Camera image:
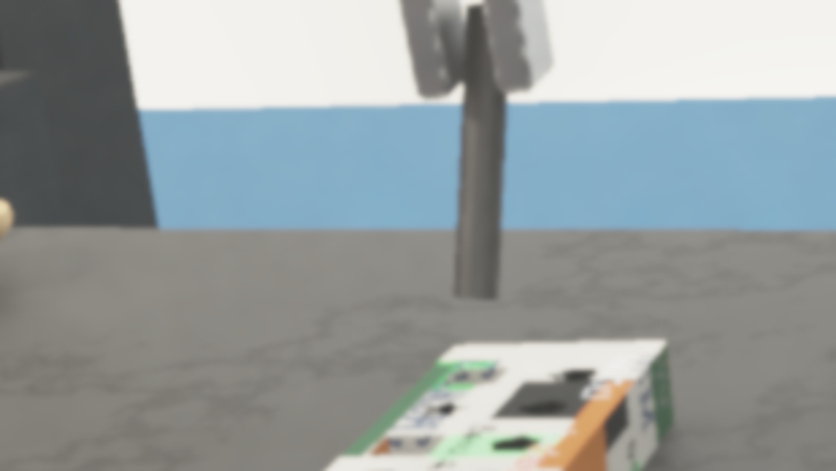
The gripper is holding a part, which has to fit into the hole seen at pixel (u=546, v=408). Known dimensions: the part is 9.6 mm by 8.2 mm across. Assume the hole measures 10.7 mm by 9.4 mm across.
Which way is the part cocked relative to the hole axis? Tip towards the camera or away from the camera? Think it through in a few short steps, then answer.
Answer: If it were straight, the part would be seen about 75° from end-on
It's seen about 88° from end-on
Its top leans 88 - 75 = 13° away from the camera, so its tip points towards the camera
So: Towards
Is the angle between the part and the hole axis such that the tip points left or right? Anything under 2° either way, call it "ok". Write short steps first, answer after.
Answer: Tip at [479, 299]
30 mm back along its center line: [485, 153]
If it were straight, that would be at [462, 157]
The difference has a component of 23.7 px right
At about 4.85 px/mm, that's 23.7 / 4.85 = 4.9 mm
Its top leans asin(4.9 / 30) = 9° that way, so its tip points left
So: Left
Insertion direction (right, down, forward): [0.11, 0.91, 0.40]
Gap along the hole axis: 25.7 mm
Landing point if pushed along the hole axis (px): [493, 416]
